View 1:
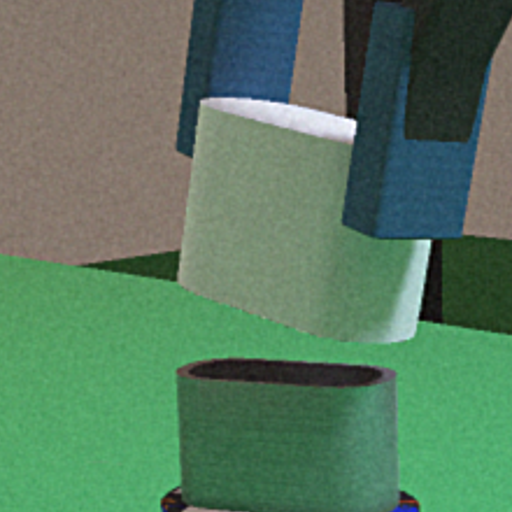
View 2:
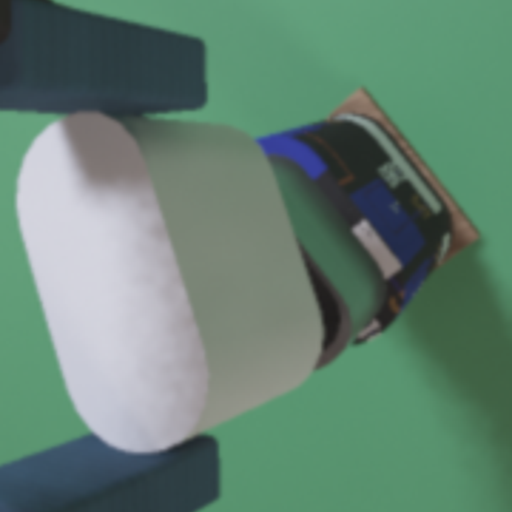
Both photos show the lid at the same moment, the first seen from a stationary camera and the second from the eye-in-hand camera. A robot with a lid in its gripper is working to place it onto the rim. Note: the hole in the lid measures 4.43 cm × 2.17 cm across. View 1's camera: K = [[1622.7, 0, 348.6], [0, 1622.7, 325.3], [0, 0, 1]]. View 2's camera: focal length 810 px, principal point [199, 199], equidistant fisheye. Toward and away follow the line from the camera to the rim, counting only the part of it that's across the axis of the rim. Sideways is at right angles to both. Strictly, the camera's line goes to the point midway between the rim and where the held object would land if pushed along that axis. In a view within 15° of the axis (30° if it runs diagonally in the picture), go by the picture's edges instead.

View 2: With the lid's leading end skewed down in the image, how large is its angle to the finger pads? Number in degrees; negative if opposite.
0

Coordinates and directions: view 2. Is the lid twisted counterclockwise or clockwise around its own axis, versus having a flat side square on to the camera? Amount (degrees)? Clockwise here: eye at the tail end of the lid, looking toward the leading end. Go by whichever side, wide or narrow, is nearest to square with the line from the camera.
counterclockwise, 10°

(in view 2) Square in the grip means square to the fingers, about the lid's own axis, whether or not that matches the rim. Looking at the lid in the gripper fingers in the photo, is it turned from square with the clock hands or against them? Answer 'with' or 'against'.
against

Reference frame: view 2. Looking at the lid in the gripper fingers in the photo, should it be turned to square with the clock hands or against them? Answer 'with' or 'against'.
with

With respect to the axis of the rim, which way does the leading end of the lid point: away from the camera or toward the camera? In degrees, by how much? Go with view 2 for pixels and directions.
toward, 1°

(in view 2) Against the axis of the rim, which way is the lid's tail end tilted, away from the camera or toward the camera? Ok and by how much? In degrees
away, 1°

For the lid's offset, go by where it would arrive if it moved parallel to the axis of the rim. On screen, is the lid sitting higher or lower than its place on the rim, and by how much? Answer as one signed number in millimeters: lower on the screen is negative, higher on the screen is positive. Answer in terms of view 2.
+4.4 mm

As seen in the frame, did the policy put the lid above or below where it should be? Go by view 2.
Above

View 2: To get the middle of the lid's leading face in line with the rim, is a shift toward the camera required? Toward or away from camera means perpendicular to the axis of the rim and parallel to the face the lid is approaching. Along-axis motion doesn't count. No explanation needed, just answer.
no

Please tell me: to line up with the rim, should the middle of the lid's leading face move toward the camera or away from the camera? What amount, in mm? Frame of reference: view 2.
away, 3.6 mm

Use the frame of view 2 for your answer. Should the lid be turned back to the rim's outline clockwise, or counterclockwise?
counterclockwise

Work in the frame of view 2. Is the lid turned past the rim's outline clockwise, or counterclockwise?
clockwise

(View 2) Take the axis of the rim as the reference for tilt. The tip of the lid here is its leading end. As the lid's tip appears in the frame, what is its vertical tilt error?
Tip tilted down
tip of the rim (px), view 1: [285, 372]
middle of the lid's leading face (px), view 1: [294, 306]
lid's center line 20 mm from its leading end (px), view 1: [309, 200]
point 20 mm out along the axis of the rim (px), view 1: [281, 267]
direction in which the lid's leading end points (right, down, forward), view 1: [-0.15, 0.96, 0.25]
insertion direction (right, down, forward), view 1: [0.02, 0.98, 0.19]
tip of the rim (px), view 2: [262, 272]
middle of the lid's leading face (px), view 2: [233, 261]
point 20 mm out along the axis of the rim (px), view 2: [214, 303]
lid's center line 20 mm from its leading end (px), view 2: [164, 272]
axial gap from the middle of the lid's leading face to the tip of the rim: 13.4 mm
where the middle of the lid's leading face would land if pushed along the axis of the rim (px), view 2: [264, 243]
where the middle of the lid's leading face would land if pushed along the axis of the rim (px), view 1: [296, 378]
